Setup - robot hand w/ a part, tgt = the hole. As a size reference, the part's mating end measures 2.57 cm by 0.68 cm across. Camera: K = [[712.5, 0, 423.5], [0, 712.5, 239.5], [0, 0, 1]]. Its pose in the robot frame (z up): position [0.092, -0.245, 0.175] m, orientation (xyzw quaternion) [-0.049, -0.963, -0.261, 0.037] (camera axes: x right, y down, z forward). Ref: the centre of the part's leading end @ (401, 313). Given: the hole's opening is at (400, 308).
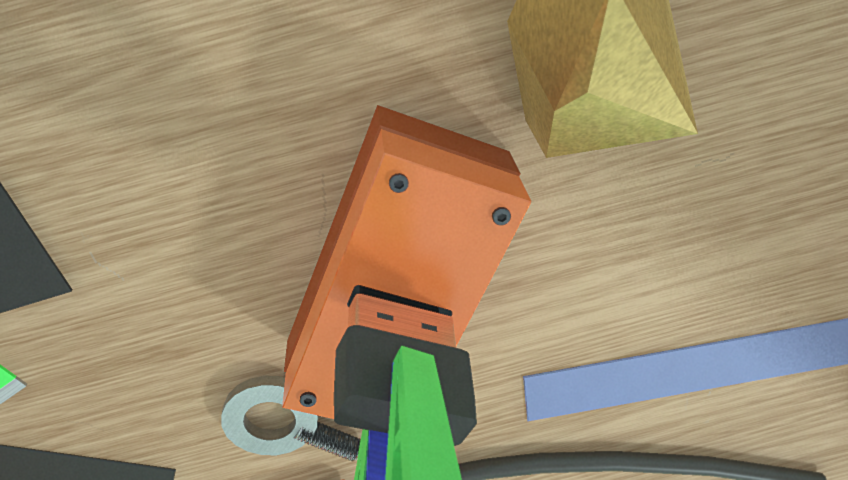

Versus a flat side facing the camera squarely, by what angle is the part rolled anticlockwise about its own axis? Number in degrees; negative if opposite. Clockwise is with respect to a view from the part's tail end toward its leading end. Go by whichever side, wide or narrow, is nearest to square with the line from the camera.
-24
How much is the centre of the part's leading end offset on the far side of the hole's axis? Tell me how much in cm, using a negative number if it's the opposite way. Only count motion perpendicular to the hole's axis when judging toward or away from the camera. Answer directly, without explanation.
0.02
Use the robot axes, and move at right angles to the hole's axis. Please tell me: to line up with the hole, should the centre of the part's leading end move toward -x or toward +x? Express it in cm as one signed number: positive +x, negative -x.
0.01
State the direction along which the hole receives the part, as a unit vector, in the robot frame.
[0.00, 0.00, -1.00]
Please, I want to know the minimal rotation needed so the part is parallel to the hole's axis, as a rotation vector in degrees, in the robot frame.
[12, -3, 0]
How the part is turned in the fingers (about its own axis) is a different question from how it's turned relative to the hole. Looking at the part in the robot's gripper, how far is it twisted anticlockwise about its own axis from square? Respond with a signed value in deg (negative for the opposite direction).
0
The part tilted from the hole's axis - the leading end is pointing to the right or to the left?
right
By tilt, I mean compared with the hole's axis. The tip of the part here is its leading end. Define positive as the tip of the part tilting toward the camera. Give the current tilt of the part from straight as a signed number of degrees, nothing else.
12
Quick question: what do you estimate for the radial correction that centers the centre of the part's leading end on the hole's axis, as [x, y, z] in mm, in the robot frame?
[0.1, -0.2, 0.0]
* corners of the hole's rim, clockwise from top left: (355, 283), (454, 311), (443, 332), (345, 306)
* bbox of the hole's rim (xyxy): [345, 283, 454, 332]
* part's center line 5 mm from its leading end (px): (402, 328)
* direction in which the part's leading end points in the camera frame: [-0.06, -0.67, 0.74]
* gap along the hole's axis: 0.16 cm
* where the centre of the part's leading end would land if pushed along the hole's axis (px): (400, 309)
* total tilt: 12°
